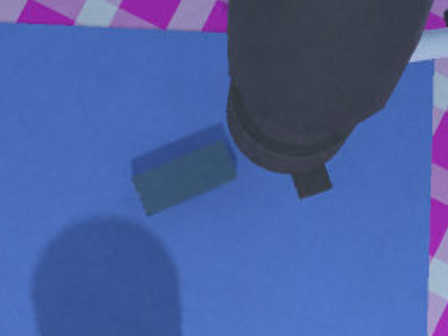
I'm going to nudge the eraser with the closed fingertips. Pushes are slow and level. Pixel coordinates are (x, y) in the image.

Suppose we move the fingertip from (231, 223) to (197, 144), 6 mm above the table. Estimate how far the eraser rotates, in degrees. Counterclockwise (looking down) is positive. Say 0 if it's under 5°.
48
